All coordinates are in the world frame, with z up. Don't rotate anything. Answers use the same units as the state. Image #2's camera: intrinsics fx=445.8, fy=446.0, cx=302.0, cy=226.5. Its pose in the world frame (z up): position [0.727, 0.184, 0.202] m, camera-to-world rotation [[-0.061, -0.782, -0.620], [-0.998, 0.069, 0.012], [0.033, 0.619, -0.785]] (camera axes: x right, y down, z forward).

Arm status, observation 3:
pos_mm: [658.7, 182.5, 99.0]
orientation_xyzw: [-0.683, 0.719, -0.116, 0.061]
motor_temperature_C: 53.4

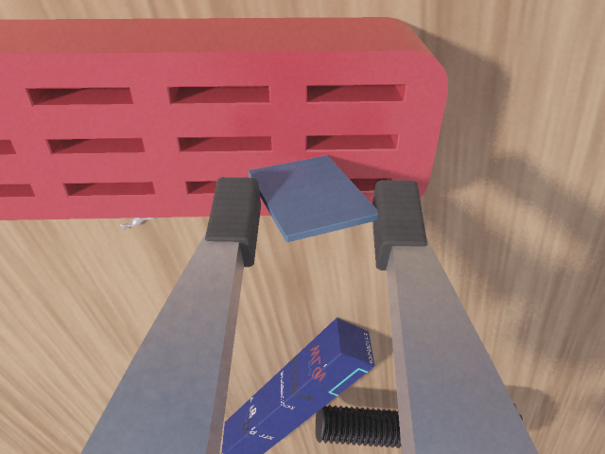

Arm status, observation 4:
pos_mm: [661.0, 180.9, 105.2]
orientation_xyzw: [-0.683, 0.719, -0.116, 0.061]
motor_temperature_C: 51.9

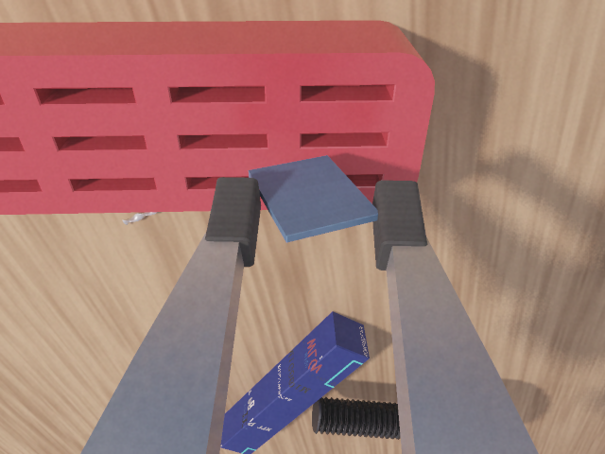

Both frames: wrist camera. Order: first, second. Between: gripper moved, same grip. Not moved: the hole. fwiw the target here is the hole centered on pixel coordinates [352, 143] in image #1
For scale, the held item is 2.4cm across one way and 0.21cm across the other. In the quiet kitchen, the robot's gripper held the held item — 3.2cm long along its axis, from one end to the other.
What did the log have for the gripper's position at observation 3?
[658.7, 182.5, 99.0]
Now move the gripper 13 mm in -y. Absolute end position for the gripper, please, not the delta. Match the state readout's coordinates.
[661.0, 167.9, 105.2]
